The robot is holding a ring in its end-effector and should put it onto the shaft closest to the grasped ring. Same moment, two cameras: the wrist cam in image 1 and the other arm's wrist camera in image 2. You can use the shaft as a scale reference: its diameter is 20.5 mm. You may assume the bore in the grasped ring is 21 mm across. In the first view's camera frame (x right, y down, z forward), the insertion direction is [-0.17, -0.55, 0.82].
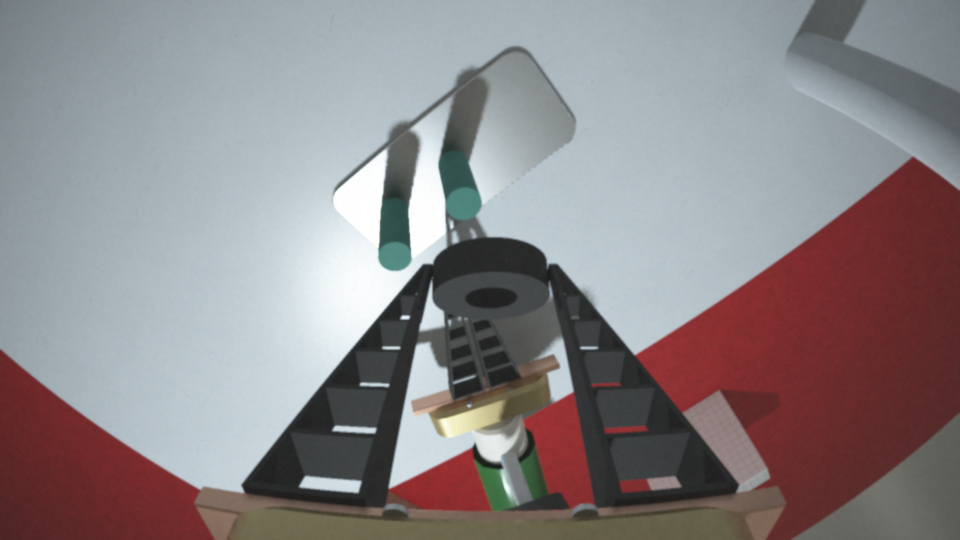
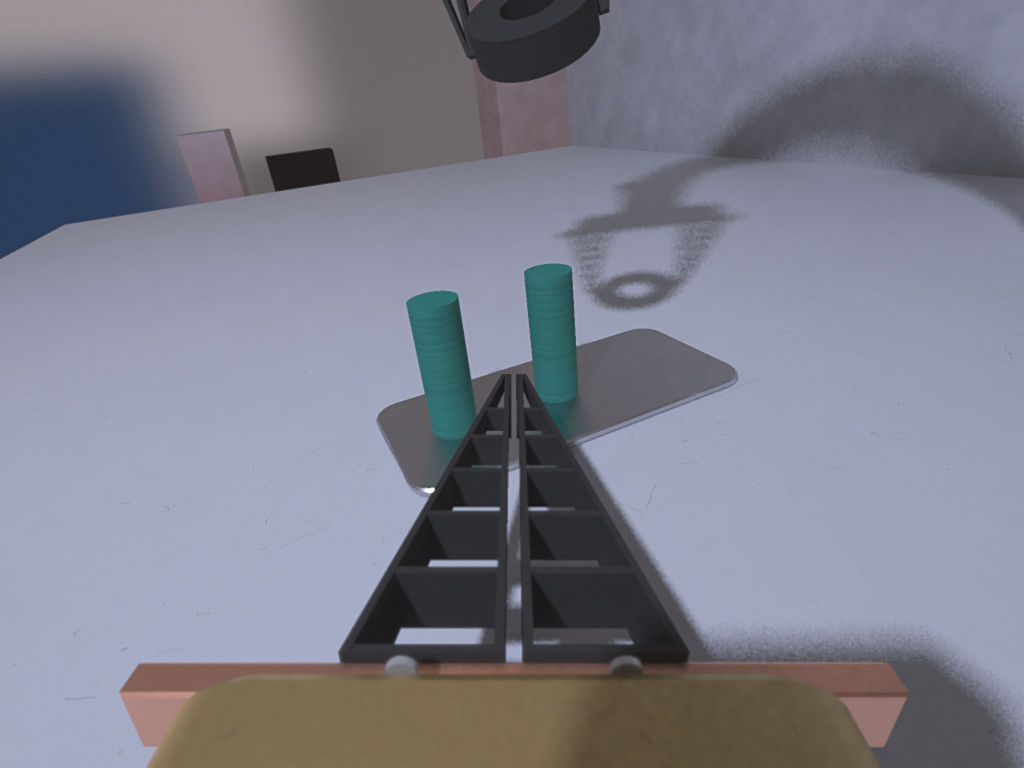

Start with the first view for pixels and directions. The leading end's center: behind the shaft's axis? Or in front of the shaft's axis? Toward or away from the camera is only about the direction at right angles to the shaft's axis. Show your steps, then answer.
The first view: leading end at [489, 265], shaft at [464, 204]
The second view: leading end at [538, 45], shaft at [547, 270]
Let g be the gap along the axis, d the offset away from the first view's camera, and s the offset to the right in the first view
s ≈ 3.7 mm
In the first view it looks 27.0 mm out along the axis: 0.46 g + 0.89 d - 0.01 s = 27.0
In the second view it looks 82.5 mm out along the axis: 0.96 g - 0.29 d + 0.02 s = 82.5
Solving: g = 82.2 mm, d = -12.1 mm
=> In front

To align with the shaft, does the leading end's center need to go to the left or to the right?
Left

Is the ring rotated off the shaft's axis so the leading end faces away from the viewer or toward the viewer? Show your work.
If it were straight, the ring would be seen about 35° from end-on
It's seen about 63° from end-on
Its back end leans 63 - 35 = 28° away from the viewer, so its leading end points toward the viewer
=> Toward
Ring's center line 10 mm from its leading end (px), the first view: [490, 287]
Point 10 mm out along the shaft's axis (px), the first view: [466, 212]
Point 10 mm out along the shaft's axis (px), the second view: [546, 247]
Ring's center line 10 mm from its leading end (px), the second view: [531, 17]
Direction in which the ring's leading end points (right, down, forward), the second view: [0.29, 0.53, 0.80]
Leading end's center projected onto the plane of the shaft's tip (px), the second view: [553, 261]
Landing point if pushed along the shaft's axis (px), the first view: [464, 183]

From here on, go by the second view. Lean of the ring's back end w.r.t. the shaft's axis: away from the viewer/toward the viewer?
Toward
